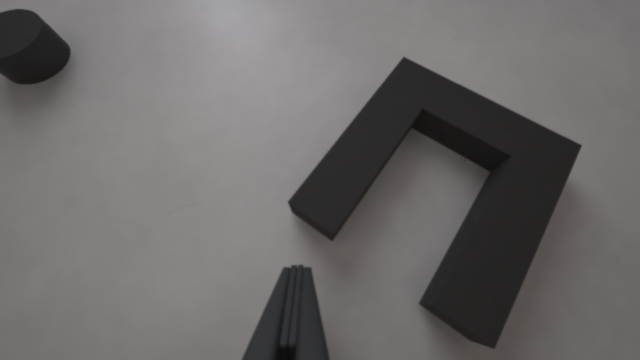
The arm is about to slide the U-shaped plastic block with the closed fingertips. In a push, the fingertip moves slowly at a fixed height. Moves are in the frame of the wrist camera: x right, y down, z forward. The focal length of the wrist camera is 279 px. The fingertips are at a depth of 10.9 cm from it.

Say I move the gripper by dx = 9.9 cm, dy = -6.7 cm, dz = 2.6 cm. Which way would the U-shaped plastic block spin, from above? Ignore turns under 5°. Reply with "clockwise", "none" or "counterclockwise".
none

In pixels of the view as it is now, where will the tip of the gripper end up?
(507, 123)

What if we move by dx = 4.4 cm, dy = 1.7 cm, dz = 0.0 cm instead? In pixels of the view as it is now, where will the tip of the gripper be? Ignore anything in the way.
(410, 325)

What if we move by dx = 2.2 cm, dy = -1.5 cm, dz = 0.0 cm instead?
(354, 243)

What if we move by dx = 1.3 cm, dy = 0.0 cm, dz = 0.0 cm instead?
(331, 282)
